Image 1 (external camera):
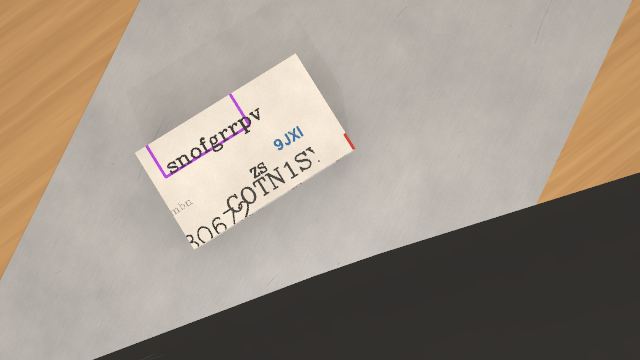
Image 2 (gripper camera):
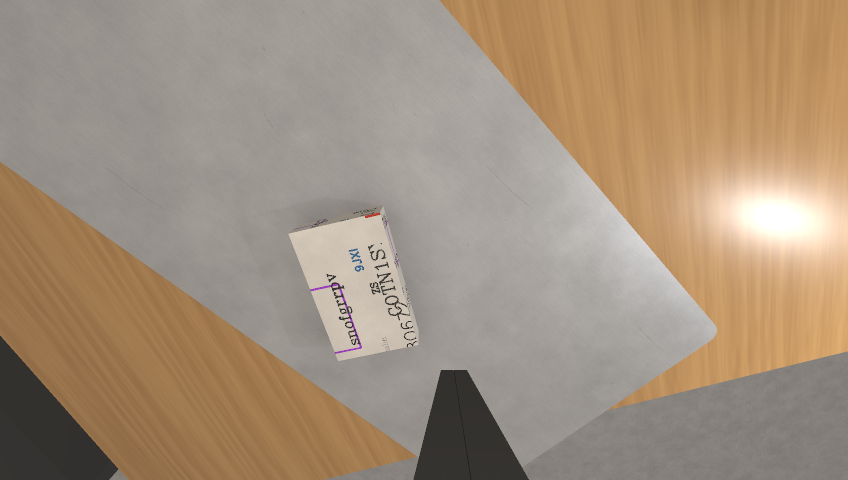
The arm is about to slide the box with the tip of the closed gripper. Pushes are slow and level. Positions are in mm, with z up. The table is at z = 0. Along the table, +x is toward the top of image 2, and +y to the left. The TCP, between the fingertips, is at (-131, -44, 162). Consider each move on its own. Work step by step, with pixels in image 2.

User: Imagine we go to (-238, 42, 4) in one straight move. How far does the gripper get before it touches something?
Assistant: Path of the gripper's tip: (452, 386) to (341, 351)
Height above the table: 162 mm to 4 mm
After 186 mm, a finger hits the box at (345, 346).
Answer: About 186 mm

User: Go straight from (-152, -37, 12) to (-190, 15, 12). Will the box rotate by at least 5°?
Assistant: Center of mass: (359, 286)
Path: (427, 269) to (365, 310)
Looking along the push, its line passes 20 mm left of the center of mass.
Pushing on the left turns it clockwise.
Answer: Yes.

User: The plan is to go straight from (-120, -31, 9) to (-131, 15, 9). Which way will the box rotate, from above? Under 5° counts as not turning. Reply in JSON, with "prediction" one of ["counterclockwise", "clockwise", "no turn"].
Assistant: Center of mass: (359, 286)
Path: (420, 231) to (362, 244)
Looking along the push, its line passes 35 mm right of the center of mass.
Pushing on the right turns it counterclockwise.
Answer: {"prediction": "counterclockwise"}

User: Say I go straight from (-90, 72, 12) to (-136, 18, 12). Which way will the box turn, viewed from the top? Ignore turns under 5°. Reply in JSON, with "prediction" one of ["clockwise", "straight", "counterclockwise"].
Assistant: Center of mass: (359, 286)
Path: (281, 194) to (357, 251)
Looking along the push, its line passes 25 mm left of the center of mass.
Pushing on the left turns it clockwise.
Answer: {"prediction": "clockwise"}

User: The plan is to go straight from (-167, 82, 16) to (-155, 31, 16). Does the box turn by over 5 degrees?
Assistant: Center of mass: (359, 286)
Path: (280, 288) to (342, 274)
Looking along the push, its line passes 16 mm left of the center of mass.
Pushing on the left turns it clockwise.
Answer: Yes.
